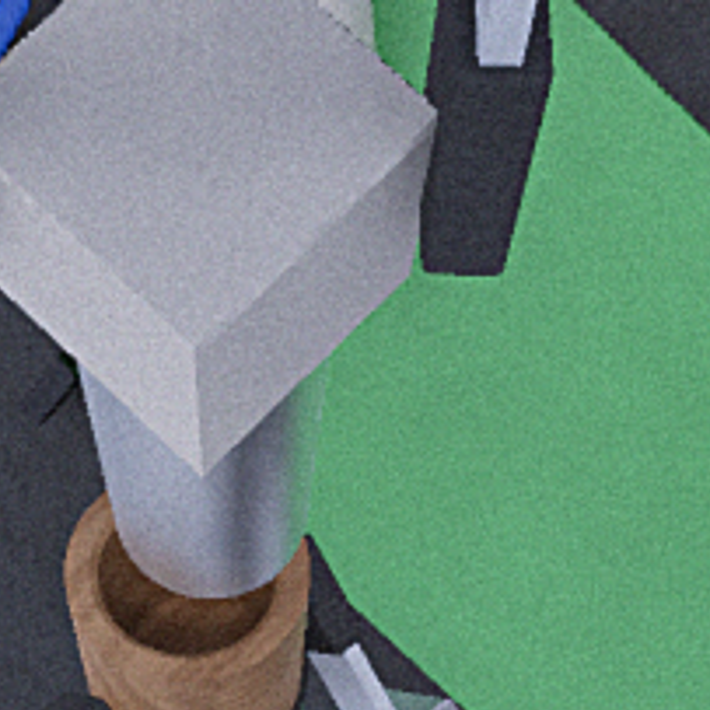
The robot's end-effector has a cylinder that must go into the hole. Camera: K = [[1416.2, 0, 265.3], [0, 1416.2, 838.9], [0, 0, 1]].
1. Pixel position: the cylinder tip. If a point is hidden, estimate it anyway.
(211, 509)
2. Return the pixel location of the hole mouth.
(187, 569)
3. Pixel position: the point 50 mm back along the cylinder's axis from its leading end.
(204, 367)
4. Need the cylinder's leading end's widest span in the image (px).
168 px
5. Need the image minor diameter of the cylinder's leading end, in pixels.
160 px
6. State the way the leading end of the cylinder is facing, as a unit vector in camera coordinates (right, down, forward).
[-0.02, 0.14, 0.99]
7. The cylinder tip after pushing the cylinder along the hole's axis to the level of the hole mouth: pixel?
(213, 570)
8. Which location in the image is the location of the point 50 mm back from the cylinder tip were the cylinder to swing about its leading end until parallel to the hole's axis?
(204, 303)
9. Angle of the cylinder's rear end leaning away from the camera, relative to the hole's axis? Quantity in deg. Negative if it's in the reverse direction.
-11
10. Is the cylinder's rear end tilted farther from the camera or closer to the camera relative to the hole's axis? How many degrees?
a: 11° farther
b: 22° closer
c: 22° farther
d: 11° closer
d
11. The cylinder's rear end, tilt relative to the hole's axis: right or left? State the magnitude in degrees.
0°
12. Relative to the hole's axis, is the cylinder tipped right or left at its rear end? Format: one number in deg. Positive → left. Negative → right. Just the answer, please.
0
